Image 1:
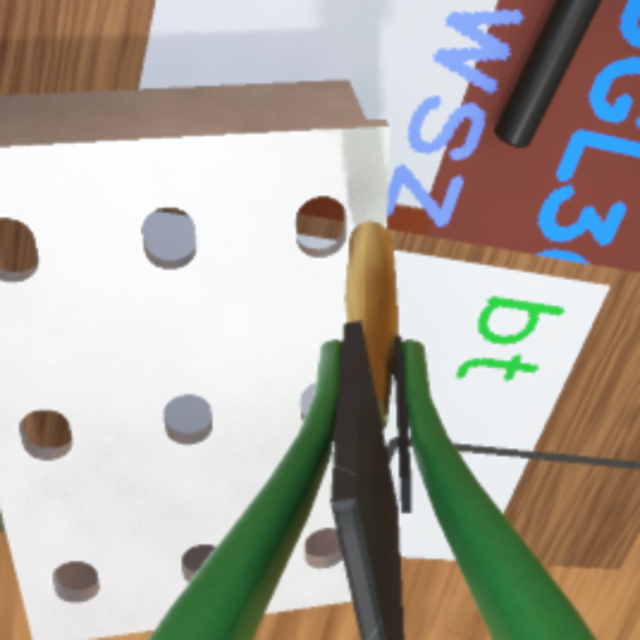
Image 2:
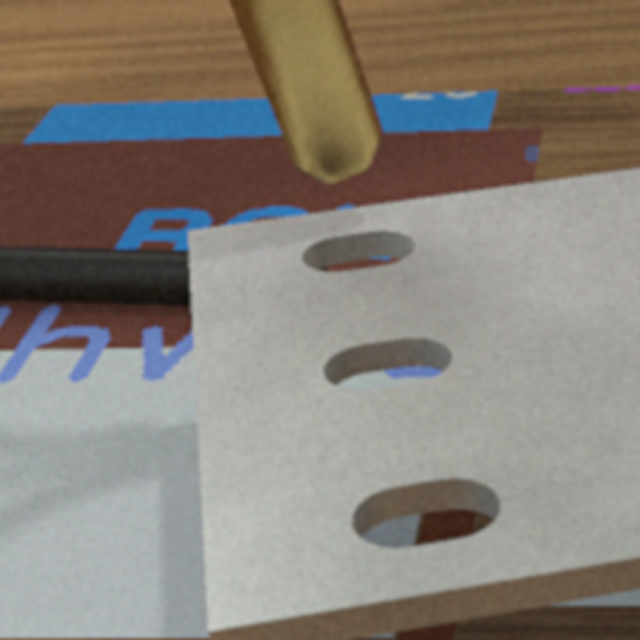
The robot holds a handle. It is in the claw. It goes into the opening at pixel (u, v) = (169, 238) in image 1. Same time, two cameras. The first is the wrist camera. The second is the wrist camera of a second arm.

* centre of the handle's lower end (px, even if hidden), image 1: (372, 245)
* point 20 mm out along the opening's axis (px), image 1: (166, 290)
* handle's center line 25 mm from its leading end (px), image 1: (371, 290)
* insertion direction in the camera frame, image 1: [-0.18, -0.45, 0.87]
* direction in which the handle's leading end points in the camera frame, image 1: [0.00, -0.28, 0.96]
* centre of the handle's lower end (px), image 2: (345, 166)
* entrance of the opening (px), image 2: (387, 363)
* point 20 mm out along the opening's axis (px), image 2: (367, 214)
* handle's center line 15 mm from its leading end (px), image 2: (312, 75)
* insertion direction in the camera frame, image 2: [0.06, 0.78, 0.62]
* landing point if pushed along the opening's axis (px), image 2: (353, 221)
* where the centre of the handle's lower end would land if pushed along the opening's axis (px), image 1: (365, 225)
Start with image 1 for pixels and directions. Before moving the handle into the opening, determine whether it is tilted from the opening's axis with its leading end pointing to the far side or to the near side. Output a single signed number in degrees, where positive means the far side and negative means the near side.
12
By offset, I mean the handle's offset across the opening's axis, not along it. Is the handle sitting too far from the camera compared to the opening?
Yes
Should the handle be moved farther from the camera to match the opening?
No
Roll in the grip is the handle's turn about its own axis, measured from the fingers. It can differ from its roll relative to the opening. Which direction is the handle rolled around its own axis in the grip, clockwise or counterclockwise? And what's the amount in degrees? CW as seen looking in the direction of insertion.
10° counterclockwise
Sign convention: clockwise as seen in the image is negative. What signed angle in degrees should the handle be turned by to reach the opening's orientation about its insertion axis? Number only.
-10
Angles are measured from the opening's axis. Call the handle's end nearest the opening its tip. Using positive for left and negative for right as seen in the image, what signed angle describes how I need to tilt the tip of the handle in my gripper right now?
9°
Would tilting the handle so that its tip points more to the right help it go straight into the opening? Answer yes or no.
no
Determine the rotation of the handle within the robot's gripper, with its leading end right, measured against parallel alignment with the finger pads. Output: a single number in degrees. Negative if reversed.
0
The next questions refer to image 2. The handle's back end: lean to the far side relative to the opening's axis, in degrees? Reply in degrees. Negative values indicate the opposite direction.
-11
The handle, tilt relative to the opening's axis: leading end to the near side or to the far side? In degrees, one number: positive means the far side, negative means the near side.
11
